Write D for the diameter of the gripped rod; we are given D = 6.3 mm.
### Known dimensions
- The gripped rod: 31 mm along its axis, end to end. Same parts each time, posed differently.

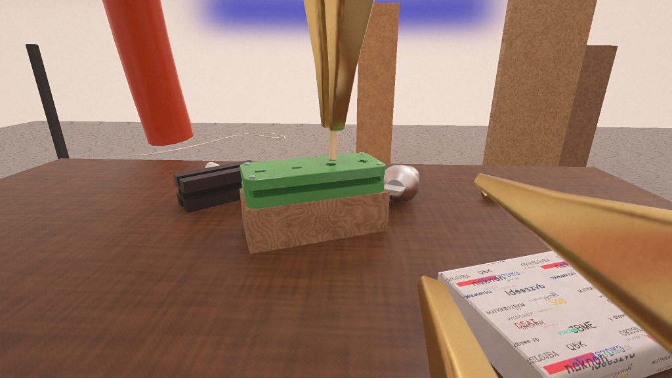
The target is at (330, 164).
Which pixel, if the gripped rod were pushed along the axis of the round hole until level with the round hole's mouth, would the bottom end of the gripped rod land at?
(332, 164)

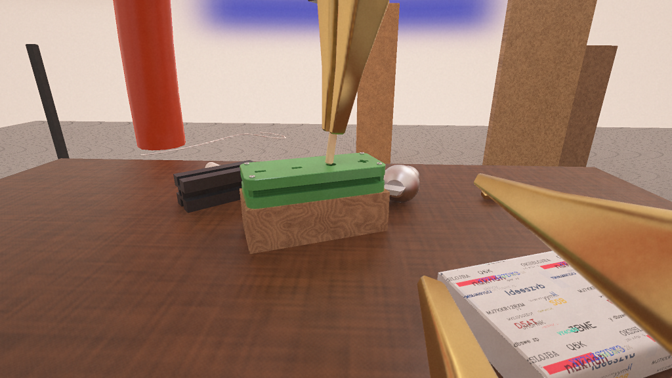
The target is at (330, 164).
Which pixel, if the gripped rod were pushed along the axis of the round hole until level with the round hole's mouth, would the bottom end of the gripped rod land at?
(328, 164)

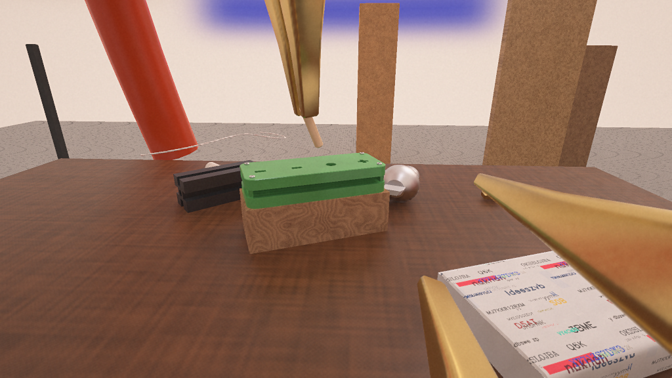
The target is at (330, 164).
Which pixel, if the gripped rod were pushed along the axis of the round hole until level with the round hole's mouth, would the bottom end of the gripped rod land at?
(319, 171)

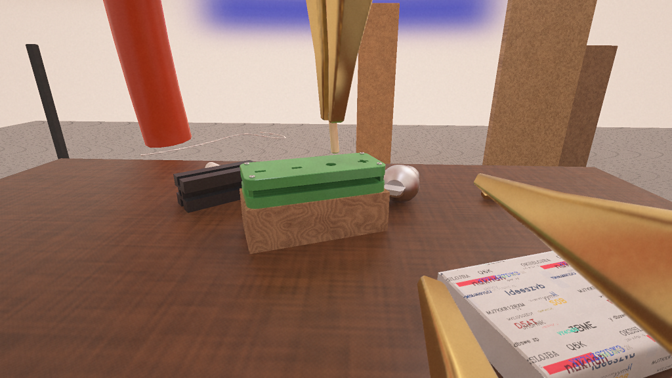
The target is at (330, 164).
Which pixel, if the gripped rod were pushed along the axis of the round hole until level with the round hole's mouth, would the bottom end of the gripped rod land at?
(335, 164)

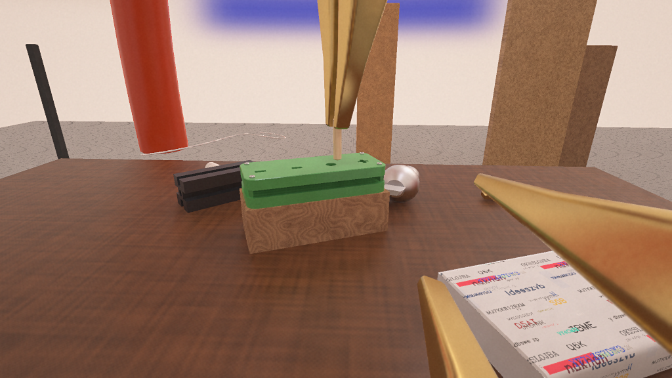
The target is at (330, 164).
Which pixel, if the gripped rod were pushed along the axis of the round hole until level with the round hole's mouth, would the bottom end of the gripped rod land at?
(337, 166)

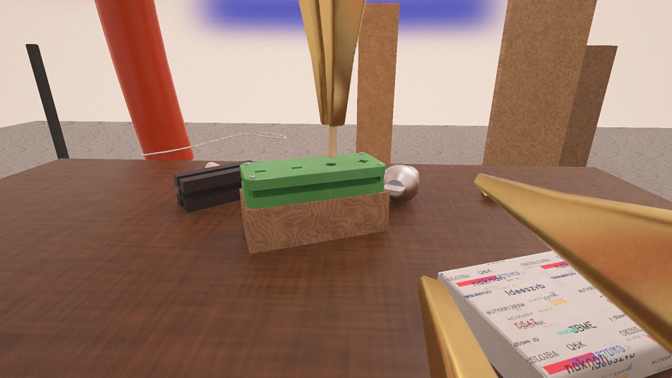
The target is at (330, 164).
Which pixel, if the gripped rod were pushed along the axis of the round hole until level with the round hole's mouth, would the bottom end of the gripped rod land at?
(332, 167)

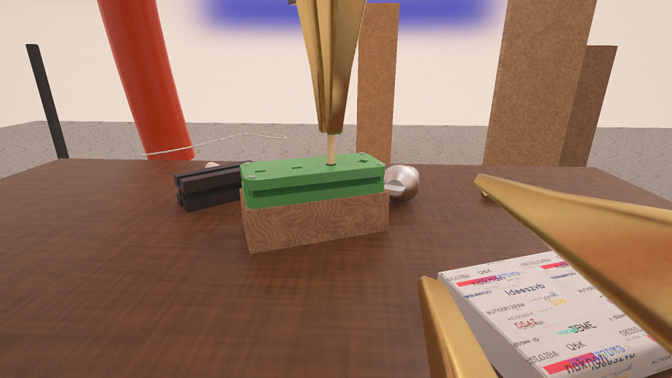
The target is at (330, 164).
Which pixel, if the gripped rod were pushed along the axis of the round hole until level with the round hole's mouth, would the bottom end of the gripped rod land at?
(330, 164)

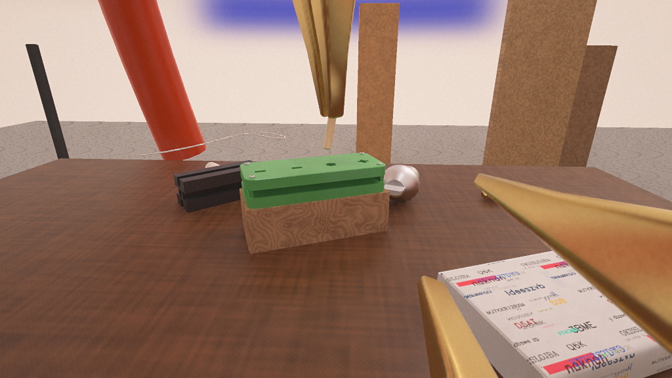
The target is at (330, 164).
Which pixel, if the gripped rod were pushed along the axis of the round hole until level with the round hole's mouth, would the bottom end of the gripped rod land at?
(327, 165)
